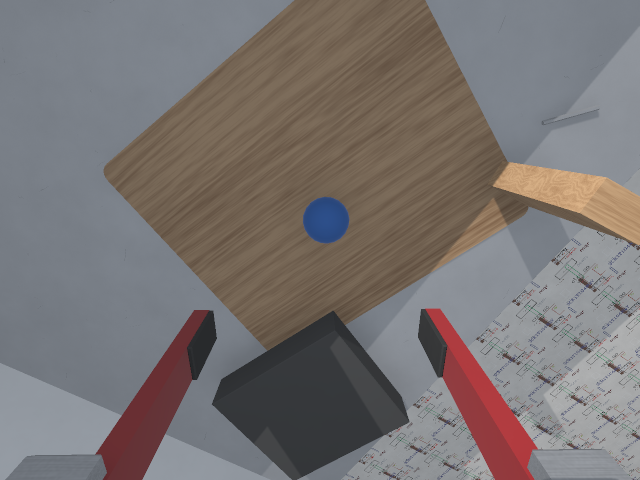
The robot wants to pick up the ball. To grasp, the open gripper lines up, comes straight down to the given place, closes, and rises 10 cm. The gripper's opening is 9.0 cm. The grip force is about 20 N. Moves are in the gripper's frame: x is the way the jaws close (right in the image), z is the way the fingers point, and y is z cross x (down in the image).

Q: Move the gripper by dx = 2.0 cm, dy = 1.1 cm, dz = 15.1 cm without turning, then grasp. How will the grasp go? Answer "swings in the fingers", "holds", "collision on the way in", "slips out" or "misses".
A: slips out
